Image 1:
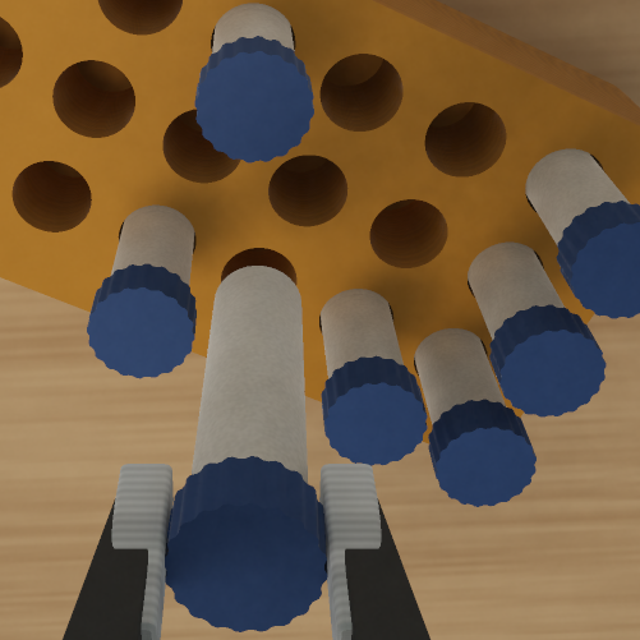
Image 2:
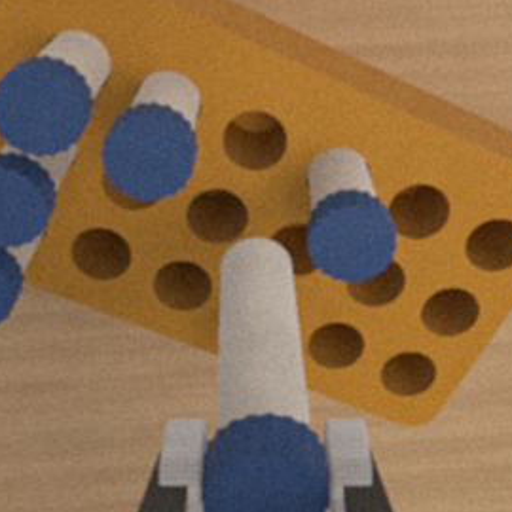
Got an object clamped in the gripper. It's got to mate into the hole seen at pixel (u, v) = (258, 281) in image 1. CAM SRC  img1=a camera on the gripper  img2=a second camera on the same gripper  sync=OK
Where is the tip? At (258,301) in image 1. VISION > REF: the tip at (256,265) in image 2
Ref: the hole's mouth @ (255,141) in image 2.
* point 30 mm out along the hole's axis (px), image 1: (260,362)
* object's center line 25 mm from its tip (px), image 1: (254,381)
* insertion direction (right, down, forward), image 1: [0.00, -0.39, 0.92]
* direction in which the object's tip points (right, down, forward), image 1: [0.03, -0.35, 0.94]
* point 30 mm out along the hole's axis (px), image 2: (253,191)
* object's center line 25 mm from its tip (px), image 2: (259,336)
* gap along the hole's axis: 34 mm
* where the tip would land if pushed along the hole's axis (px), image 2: (257,197)
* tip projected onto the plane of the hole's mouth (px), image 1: (256,215)
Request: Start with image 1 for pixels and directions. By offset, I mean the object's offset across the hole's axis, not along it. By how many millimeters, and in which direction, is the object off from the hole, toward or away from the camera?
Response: 16 mm toward the camera
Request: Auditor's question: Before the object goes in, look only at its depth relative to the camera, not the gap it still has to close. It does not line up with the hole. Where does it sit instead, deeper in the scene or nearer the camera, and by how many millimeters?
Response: Nearer the camera, 16 mm
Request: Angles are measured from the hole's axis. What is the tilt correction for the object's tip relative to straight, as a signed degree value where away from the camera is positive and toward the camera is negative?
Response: -3°
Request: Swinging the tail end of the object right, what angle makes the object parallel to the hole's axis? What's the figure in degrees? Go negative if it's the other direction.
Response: 2
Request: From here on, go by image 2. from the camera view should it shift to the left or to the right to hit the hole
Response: to the left
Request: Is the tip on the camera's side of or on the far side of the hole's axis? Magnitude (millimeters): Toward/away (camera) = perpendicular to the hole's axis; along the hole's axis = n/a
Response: 16 mm to the far side
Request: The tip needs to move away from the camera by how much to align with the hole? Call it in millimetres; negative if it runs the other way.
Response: -16
